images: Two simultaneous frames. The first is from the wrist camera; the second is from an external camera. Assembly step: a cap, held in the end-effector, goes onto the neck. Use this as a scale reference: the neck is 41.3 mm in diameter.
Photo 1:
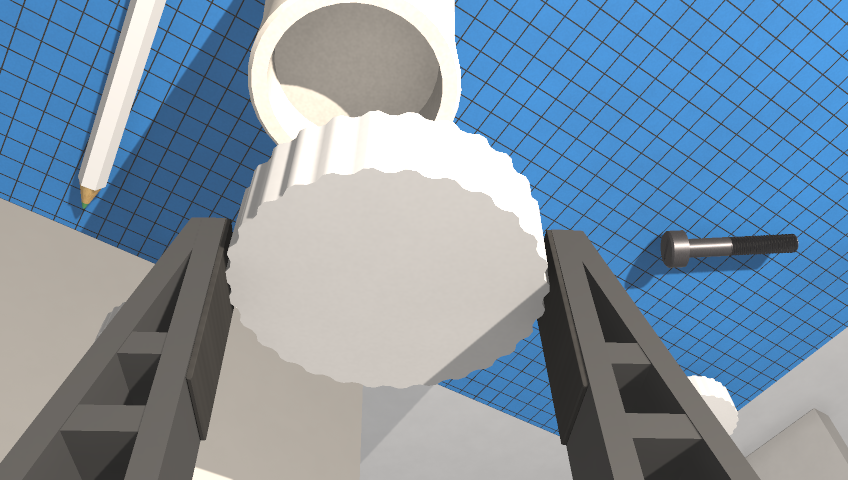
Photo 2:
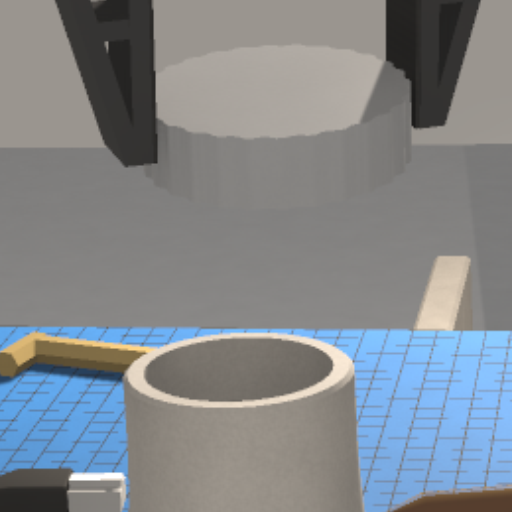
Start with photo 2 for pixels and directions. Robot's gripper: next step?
Swing the cap's rear end 8.1 degrees further from the camera, pivoting on its leading end. Shift the cap 8.6 mm to the left and 3.6 mm further from the camera. Then push it straight on.

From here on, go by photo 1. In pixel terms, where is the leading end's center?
[391, 235]

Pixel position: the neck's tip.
[355, 89]

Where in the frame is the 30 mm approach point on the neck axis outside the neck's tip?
[349, 169]

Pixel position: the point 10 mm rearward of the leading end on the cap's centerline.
[388, 282]

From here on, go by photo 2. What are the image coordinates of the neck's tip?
[238, 368]

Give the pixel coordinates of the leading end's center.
[276, 156]

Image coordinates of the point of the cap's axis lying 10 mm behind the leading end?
[274, 102]

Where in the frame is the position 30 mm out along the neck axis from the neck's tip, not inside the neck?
[229, 205]

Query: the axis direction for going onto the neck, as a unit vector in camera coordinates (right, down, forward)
[0.06, 0.97, 0.23]

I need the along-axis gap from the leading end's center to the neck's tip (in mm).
39.2 mm

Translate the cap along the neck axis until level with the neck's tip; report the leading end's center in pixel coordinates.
[287, 372]

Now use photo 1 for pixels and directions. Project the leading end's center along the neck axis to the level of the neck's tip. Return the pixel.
[390, 119]

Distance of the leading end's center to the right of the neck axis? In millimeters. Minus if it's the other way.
7.0

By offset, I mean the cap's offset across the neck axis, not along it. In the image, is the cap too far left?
No
